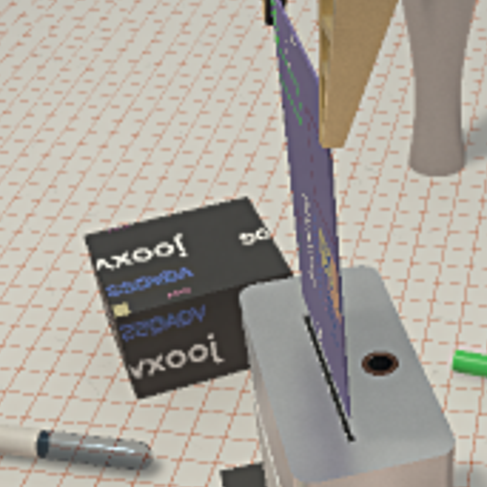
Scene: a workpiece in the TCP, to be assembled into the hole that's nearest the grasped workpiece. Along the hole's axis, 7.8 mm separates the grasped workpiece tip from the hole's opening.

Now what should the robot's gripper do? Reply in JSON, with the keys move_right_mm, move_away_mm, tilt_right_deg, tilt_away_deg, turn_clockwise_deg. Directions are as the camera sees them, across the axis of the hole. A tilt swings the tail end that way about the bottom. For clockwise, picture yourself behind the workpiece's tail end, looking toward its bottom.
{"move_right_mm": 0.0, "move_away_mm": -0.1, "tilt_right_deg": 0, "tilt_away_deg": 0, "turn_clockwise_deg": 0}

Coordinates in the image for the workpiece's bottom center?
(325, 352)

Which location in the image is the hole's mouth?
(327, 374)

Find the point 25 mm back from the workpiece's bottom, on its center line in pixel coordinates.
(318, 276)

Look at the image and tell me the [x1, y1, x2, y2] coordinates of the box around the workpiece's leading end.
[303, 296, 349, 414]

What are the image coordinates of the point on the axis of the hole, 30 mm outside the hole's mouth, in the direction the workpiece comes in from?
(319, 285)

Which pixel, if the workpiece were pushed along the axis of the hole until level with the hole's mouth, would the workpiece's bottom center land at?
(327, 373)

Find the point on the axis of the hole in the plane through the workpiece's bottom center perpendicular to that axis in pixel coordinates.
(325, 352)
